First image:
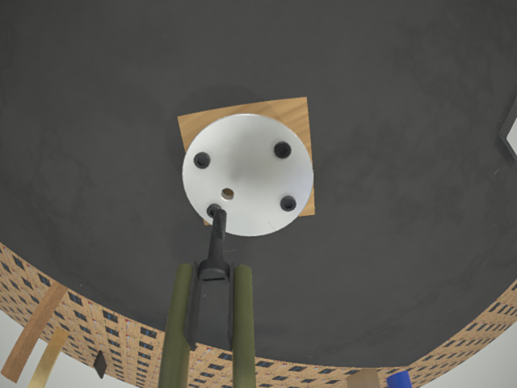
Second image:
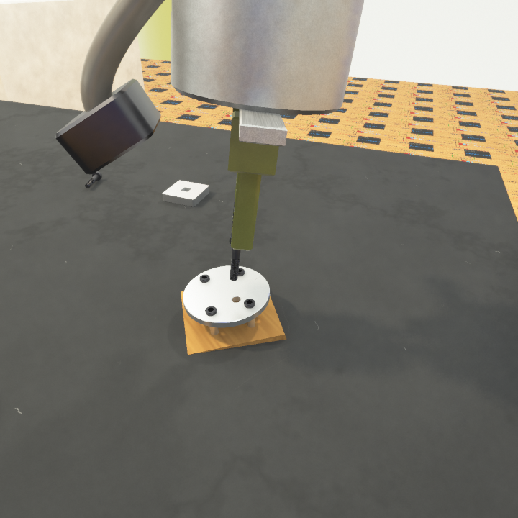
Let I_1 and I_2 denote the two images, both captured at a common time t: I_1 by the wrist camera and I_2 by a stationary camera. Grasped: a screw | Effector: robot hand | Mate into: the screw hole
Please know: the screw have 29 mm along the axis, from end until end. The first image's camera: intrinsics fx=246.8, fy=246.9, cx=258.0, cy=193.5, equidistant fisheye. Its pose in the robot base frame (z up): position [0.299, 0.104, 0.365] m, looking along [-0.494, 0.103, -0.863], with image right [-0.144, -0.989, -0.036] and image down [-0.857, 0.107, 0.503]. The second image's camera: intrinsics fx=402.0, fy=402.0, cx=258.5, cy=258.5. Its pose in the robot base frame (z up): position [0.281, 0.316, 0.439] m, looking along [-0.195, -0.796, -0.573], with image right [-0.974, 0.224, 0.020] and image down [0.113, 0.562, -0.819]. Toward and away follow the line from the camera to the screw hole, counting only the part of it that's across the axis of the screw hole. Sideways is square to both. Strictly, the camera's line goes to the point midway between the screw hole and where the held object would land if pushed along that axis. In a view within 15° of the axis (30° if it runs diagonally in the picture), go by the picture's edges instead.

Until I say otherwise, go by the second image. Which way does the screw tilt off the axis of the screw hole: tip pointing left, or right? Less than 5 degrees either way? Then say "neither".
Left
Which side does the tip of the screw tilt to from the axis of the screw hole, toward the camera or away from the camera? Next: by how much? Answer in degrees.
Toward, 5 degrees
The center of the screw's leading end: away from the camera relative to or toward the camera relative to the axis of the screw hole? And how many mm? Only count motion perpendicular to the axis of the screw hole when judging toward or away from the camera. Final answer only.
0.0 mm
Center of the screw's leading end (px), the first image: (220, 213)
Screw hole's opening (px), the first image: (227, 194)
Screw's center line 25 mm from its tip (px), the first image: (214, 268)
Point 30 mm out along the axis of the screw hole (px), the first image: (212, 235)
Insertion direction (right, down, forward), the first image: [0.05, -0.44, 0.90]
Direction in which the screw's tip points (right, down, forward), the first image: [-0.04, -0.59, 0.81]
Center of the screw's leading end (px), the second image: (233, 278)
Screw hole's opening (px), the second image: (236, 299)
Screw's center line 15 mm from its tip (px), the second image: (235, 257)
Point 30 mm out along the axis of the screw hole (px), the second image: (231, 260)
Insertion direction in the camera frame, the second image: [0.05, 0.81, 0.59]
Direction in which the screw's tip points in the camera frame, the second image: [-0.12, 0.86, 0.49]
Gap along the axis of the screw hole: 16.3 mm
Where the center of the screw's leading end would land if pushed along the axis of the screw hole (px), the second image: (235, 299)
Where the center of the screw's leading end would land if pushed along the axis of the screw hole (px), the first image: (227, 194)
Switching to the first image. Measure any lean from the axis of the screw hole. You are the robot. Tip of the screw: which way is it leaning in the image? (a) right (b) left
b
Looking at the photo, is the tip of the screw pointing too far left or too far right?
It's pointing too far left.
